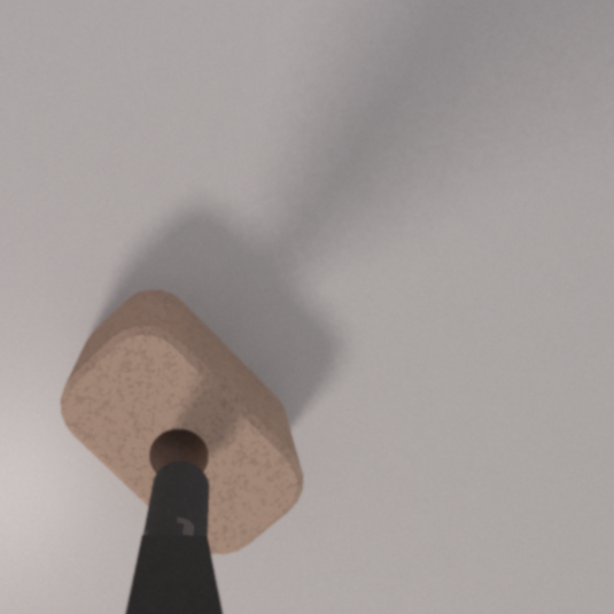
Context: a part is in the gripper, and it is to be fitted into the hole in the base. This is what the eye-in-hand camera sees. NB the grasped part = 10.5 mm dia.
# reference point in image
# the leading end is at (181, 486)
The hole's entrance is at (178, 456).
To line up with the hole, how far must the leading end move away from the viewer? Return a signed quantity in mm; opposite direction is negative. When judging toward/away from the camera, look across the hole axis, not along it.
-0.9

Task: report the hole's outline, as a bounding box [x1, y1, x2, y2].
[149, 428, 208, 483]

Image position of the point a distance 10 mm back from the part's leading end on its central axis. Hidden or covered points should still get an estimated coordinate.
(177, 513)

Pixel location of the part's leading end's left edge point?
(153, 484)

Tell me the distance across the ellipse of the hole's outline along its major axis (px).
60

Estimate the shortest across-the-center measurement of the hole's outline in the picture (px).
55

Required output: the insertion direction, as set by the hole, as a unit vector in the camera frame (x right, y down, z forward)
[0.04, -0.26, 0.96]

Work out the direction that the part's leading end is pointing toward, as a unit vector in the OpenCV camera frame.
[0.07, -0.26, 0.96]

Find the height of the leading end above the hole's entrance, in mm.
11.1

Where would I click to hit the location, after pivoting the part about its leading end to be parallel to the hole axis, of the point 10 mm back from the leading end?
(179, 513)

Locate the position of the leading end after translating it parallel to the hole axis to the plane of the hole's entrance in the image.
(182, 460)
